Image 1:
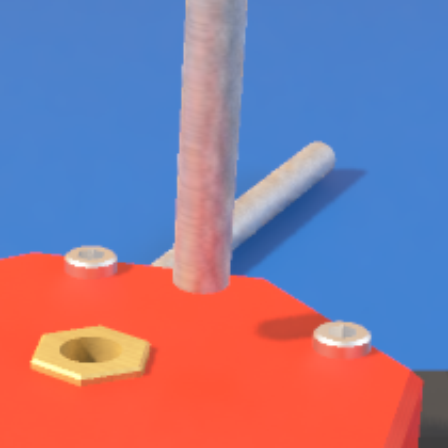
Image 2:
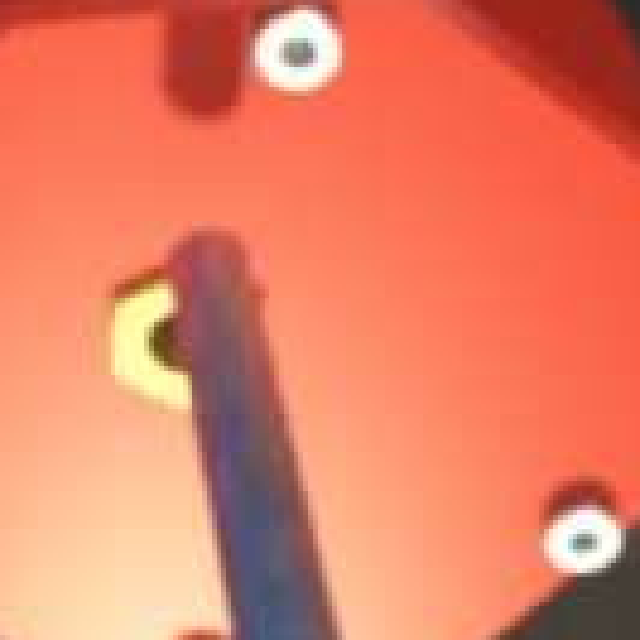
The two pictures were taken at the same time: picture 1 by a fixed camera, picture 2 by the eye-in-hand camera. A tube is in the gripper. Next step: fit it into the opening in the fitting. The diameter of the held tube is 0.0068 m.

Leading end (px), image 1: (201, 280)
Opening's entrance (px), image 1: (91, 349)
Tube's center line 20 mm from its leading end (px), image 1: (209, 124)
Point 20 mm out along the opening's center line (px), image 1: (92, 190)
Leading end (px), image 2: (207, 263)
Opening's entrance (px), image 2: (188, 342)
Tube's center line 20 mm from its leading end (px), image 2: (244, 439)
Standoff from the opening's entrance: 7 mm
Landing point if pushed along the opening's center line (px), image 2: (203, 210)
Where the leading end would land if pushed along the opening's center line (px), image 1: (199, 335)
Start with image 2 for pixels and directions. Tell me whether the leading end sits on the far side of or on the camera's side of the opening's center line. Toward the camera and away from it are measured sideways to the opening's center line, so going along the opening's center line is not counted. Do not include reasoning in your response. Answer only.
Camera's side
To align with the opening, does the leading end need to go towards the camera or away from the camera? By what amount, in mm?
14 mm away
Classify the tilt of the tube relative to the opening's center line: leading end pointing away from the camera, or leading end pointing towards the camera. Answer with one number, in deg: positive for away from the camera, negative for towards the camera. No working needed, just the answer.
-1
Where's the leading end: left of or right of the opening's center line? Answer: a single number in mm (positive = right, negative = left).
2
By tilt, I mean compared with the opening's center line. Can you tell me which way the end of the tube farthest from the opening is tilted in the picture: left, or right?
Right
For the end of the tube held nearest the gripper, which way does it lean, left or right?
right
